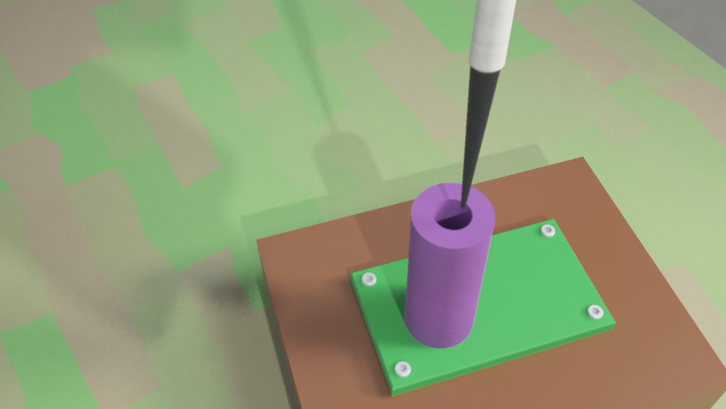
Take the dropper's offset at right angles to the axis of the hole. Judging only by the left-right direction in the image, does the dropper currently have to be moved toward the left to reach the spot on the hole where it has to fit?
Yes
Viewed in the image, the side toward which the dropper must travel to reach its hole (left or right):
Left
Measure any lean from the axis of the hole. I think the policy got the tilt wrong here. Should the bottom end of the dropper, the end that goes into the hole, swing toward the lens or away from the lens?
away
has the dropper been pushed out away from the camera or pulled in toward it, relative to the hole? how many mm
pulled in toward the camera, 3.3 mm
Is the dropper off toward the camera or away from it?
toward
